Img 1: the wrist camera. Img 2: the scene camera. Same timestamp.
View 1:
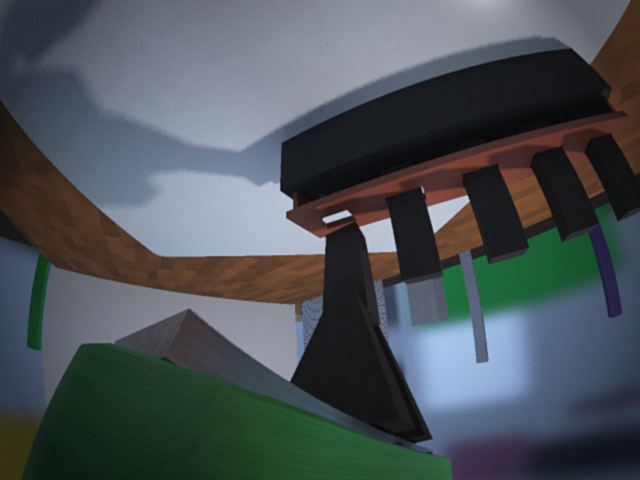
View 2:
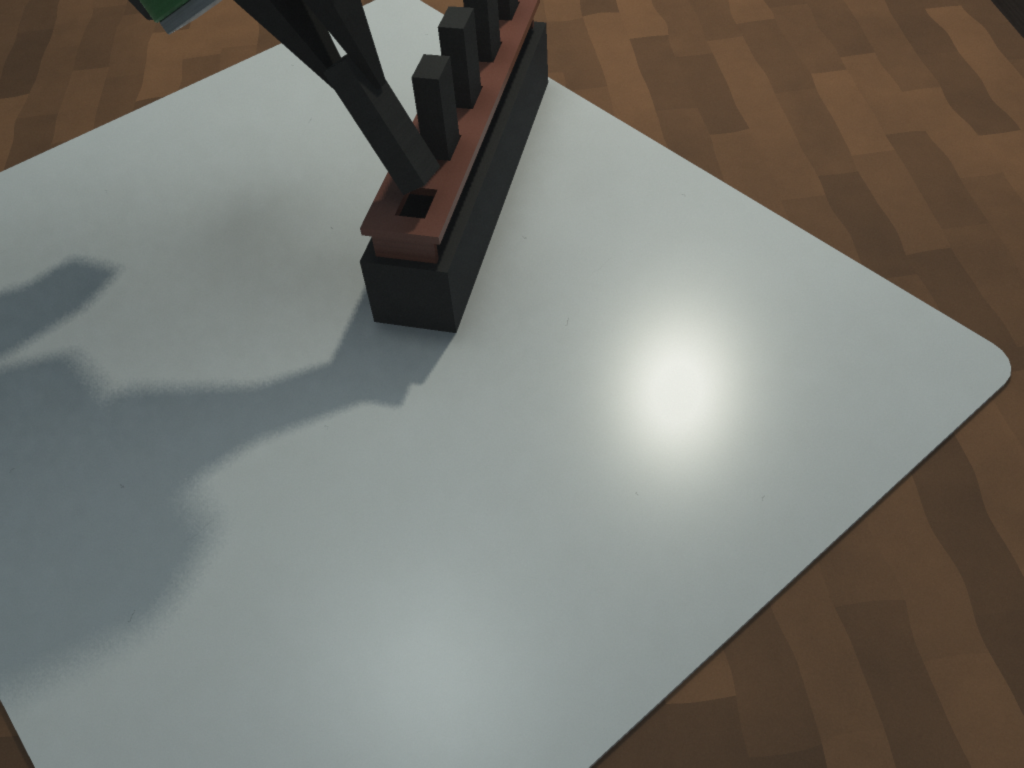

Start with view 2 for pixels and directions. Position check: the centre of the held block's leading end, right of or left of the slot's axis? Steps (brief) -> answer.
Leading end at (422, 180), slot at (416, 202)
Gap along the axis ≈ 9.4 mm
Pushed straight in, it lands at (424, 198)
Its miss has a component of 9.1 px right
Scale that way ≈ 2.32 px/mm
Offset = 9.1 / 2.32 = 3.9 mm
Answer: right
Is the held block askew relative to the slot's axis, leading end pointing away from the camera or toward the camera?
toward
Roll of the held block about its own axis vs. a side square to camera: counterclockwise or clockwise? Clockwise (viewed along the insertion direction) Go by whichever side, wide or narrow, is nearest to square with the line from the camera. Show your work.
Across its leading end, its midline runs from (411, 185) to (432, 175)
Square to the camera, that would run from (410, 188) to (433, 173)
So it's rolled about 34° clockwise
Answer: clockwise
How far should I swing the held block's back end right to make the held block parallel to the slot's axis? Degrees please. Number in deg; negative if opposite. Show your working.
Leading end at (422, 180)
50 mm back along its center line: (354, 76)
If it were straight, that would be at (405, 77)
The difference has a component of 50.6 px left
At about 2.54 px/mm, that's 50.6 / 2.54 = 19.9 mm
Its back end leans asin(19.9 / 50) = 23° that way, so its leading end points right
Answer: 23
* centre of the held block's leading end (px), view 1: (345, 236)
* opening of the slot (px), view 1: (336, 220)
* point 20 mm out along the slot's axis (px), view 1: (339, 254)
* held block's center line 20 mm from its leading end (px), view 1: (347, 259)
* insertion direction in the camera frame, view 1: [-0.06, -0.92, 0.39]
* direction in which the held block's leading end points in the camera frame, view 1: [0.04, -0.56, 0.83]
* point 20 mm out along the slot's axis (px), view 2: (409, 164)
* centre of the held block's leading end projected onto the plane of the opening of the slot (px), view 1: (343, 220)
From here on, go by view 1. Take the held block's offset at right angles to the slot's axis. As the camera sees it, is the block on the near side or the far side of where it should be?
the far side
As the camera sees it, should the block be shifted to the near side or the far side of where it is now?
the near side
